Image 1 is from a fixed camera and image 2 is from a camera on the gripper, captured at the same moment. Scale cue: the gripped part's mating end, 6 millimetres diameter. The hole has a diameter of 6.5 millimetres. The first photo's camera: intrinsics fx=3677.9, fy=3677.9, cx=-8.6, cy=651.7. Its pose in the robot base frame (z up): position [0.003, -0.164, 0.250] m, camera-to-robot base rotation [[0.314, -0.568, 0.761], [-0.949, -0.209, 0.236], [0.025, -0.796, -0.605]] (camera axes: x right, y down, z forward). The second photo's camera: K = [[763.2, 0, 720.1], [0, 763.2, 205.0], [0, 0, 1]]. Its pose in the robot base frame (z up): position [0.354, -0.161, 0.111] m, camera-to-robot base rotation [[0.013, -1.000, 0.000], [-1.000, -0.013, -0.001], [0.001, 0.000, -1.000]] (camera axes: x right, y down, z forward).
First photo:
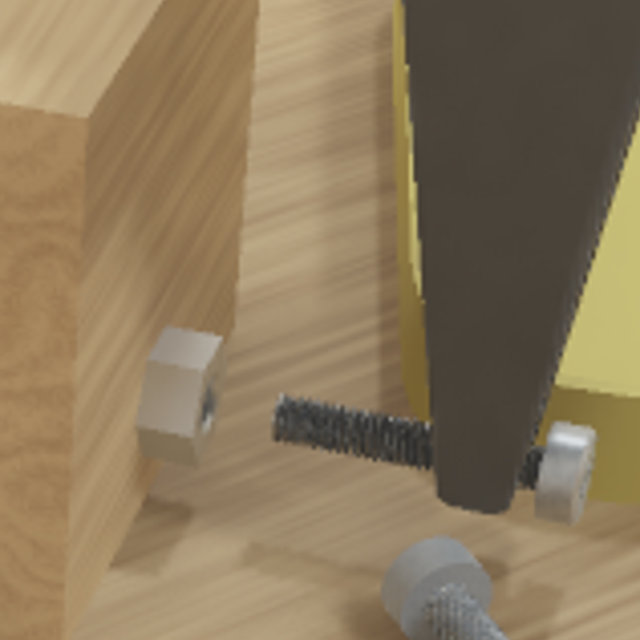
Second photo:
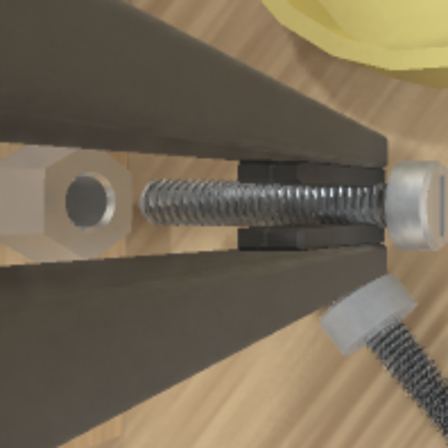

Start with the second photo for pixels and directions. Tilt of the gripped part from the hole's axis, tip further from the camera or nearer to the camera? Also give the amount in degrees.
0°

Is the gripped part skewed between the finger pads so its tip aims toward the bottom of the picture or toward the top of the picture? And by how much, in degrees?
0°
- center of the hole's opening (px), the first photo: (210, 402)
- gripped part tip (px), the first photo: (276, 416)
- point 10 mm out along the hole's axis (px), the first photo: (293, 419)
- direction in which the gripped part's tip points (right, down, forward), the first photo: [-0.95, -0.21, 0.23]
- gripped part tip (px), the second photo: (155, 202)
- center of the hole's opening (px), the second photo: (91, 201)
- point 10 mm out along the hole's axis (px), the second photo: (170, 202)
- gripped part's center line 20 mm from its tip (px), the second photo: (313, 204)
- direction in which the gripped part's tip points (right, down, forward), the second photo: [-1.00, -0.01, 0.00]
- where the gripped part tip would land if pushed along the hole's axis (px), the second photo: (92, 201)
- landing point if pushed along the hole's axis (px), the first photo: (210, 403)
